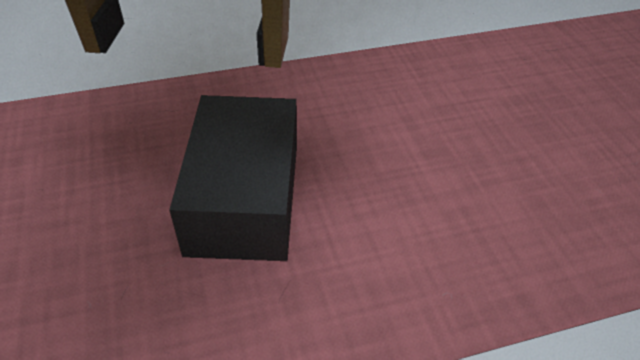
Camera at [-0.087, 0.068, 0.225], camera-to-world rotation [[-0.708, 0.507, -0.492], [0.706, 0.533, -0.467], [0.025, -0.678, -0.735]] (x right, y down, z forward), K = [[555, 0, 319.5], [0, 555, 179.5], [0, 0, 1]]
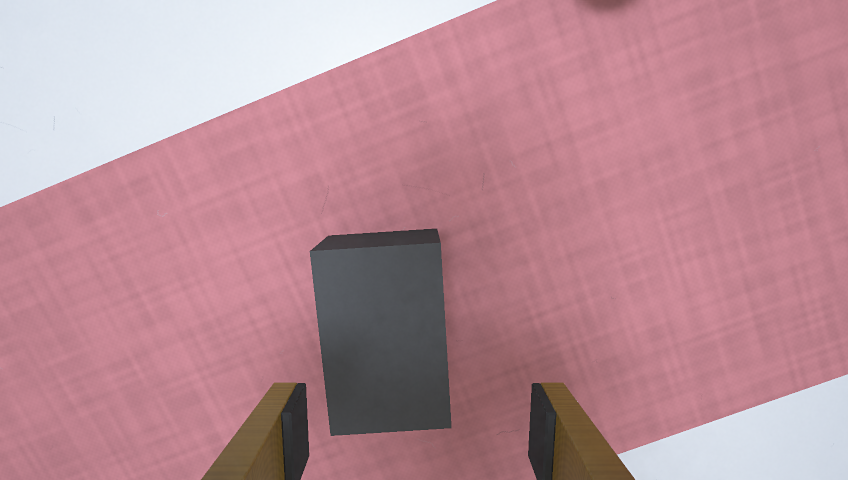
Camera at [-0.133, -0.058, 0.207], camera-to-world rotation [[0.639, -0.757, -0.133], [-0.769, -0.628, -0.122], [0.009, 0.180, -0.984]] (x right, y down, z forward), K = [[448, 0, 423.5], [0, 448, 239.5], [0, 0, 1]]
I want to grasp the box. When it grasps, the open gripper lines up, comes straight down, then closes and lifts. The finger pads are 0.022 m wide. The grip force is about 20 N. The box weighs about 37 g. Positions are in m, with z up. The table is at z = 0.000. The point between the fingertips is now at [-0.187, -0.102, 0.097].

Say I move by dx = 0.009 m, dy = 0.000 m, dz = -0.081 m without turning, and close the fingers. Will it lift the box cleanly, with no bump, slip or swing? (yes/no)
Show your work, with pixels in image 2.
Open fingertips: [364, 300] and [498, 300]
Their height above the table: 0.015 m
Way in: a finger hits the box at [354, 340].
Answer: no
